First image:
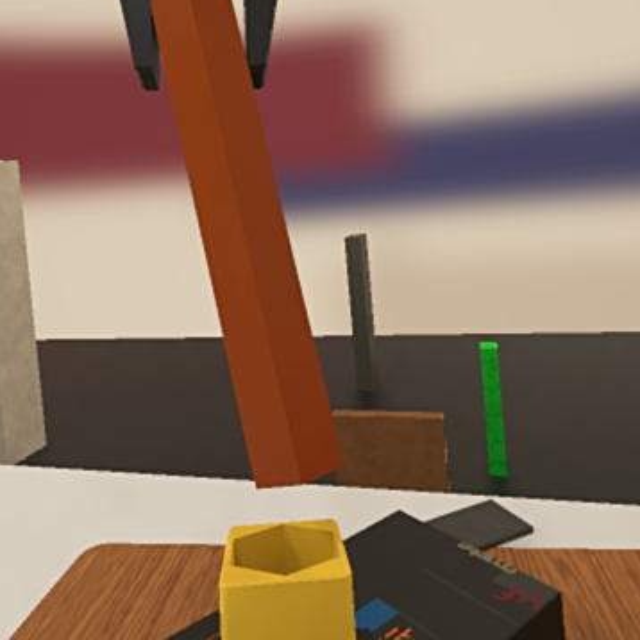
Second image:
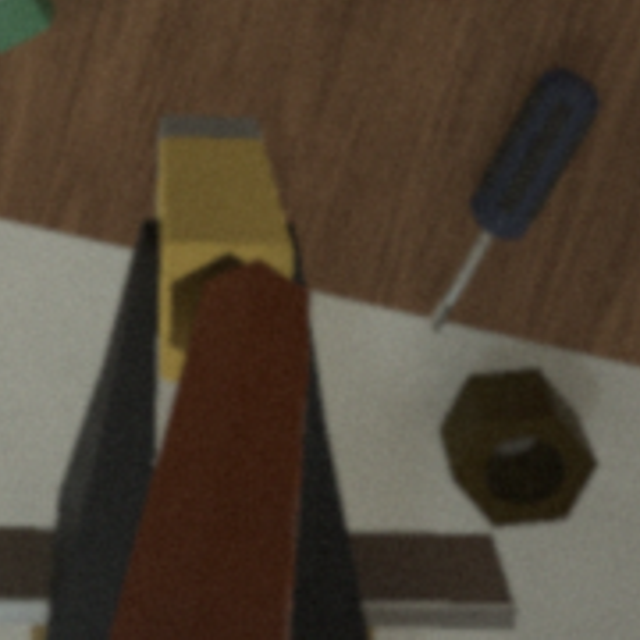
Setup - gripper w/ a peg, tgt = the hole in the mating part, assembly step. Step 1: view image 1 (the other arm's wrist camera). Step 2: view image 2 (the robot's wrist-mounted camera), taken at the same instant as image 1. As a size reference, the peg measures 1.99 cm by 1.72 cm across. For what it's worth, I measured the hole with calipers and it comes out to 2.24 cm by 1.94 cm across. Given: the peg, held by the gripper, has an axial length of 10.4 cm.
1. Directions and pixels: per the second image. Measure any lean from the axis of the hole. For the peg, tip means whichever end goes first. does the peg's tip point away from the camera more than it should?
yes
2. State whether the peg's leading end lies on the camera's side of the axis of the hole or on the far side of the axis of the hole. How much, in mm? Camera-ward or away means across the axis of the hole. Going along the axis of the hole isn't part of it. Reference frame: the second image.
5.1 mm to the camera's side
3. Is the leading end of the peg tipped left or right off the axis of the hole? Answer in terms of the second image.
right
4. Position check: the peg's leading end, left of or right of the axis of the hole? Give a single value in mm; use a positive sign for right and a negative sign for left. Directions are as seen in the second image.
4.8
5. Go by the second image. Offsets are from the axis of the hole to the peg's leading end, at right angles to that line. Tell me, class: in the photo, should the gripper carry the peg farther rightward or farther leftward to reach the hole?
It should carry it farther leftward.
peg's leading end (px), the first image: [299, 470]
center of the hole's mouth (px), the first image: [284, 547]
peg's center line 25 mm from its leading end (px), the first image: [270, 345]
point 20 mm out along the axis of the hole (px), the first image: [278, 435]
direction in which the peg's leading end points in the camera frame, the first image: [0.23, 0.96, -0.14]
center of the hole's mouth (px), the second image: [226, 314]
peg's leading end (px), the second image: [256, 317]
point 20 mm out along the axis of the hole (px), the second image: [236, 382]
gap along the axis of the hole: 11.7 mm
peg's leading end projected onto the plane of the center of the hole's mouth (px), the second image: [249, 281]
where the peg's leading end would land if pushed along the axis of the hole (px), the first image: [302, 533]
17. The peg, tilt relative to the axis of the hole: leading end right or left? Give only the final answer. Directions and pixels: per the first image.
right
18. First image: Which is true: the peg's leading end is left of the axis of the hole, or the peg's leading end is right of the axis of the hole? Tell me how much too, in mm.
3.7 mm right
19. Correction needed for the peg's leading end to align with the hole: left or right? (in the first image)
left
